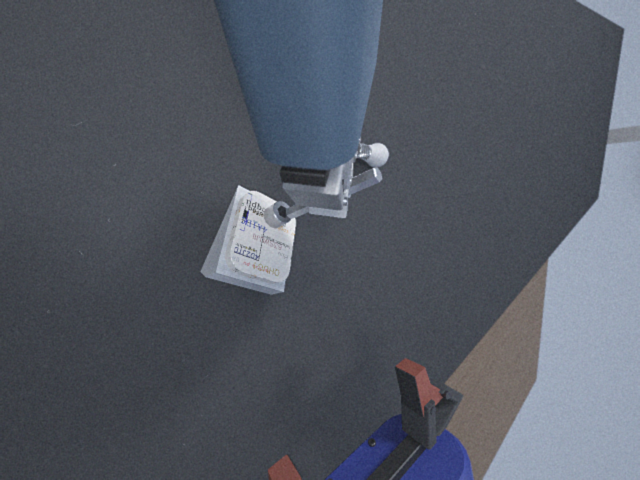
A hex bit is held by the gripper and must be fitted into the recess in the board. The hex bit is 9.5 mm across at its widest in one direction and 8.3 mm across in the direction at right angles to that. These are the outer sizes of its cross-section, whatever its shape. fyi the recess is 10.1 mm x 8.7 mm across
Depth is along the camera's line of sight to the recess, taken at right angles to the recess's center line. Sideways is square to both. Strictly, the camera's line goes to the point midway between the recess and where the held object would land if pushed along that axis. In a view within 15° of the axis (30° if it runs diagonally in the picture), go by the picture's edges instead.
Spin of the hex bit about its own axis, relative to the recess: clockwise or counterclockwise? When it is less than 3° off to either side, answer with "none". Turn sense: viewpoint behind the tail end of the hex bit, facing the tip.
clockwise

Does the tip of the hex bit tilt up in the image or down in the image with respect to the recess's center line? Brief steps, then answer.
Tip at (289, 213)
50 mm back along its center line: (346, 188)
If it were straight, that would be at (341, 184)
The difference has a component of 6.0 px down in the image
At about 1.68 px/mm, that's 6.0 / 1.68 = 3.6 mm
Its tail end leans asin(3.6 / 50) = 4° that way, so its tip points up in the image
Final answer: up

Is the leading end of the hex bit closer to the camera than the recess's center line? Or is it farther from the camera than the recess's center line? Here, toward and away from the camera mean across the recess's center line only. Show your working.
Tip at (289, 213), recess at (283, 211)
Gap along the axis ≈ 2.1 mm
Pushed straight in, it lands at (287, 214)
Its miss has a component of 2.9 px farther from the camera
Scale that way ≈ 1.0 px/mm
Offset = 2.9 / 1.0 = 2.9 mm
Final answer: farther

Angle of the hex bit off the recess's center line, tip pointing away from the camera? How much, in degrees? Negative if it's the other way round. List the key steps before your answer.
If it were straight, the hex bit would be seen about 45° from end-on
It's seen about 49° from end-on
Its tail end leans 49 - 45 = 4° farther from the camera, so its tip points closer to the camera
Final answer: -4
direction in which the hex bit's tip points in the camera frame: [-0.76, 0.24, 0.61]
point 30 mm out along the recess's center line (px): (310, 195)
